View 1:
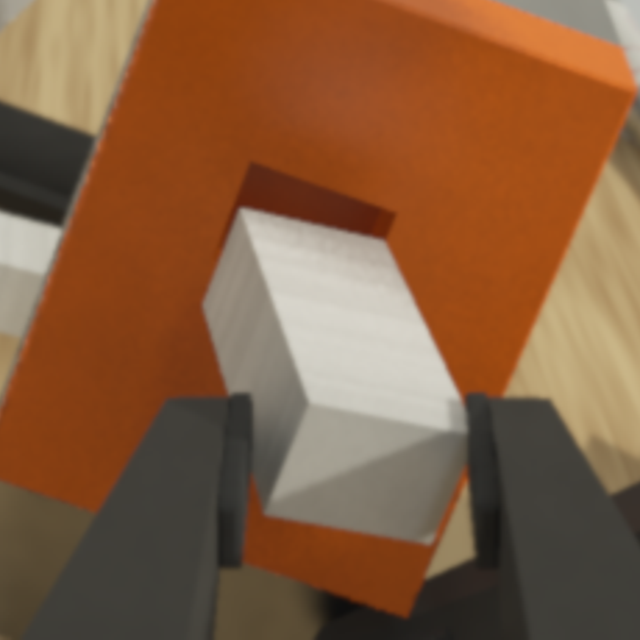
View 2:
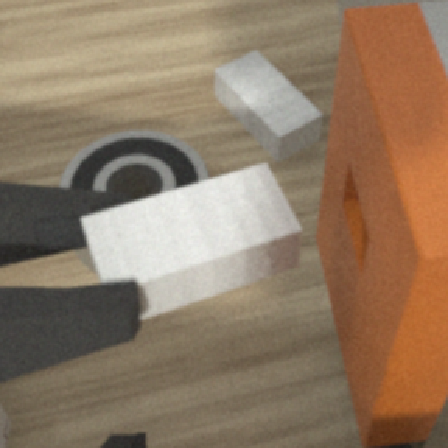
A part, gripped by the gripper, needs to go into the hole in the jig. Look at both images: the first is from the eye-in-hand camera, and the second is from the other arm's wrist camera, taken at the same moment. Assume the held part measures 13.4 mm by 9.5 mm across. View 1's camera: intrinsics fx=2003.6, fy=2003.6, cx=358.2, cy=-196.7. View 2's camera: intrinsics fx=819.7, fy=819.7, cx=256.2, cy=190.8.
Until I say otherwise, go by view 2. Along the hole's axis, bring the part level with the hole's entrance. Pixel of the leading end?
(354, 207)
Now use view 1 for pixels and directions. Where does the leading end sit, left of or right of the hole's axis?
Left
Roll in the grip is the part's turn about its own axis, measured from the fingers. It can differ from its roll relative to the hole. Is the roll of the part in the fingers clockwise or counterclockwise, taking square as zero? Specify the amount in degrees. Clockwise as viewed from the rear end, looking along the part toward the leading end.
Clockwise, 21.1°
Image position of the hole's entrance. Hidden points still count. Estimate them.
(304, 236)
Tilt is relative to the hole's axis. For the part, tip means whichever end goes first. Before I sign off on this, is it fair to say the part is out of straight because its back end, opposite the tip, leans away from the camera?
Yes
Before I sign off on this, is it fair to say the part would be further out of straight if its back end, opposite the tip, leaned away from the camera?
Yes
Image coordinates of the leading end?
(294, 273)
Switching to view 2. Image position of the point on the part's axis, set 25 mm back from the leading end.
(120, 266)
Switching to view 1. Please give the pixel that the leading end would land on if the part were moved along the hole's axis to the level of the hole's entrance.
(298, 218)
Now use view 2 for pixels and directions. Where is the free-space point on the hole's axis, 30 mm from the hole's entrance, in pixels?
(156, 240)
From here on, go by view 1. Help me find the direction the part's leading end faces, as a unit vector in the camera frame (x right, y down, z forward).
[-0.23, -0.30, 0.93]
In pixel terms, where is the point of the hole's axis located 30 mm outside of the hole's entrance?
(293, 406)
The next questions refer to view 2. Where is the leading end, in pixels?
(282, 214)
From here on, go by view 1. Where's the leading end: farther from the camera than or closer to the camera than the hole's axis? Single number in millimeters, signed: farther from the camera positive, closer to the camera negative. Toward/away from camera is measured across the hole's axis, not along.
-1.7
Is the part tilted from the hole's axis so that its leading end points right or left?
Left
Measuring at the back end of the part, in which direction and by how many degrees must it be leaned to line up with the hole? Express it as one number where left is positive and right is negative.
+13.5°
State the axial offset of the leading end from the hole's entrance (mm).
11.0 mm
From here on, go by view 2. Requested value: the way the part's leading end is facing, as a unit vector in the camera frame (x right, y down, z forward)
[0.93, -0.28, 0.24]
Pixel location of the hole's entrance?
(355, 219)
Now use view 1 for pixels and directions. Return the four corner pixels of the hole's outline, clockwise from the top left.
(250, 161), (397, 212), (357, 310), (211, 259)
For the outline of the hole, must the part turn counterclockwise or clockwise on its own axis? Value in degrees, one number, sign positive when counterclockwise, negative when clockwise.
-0.3
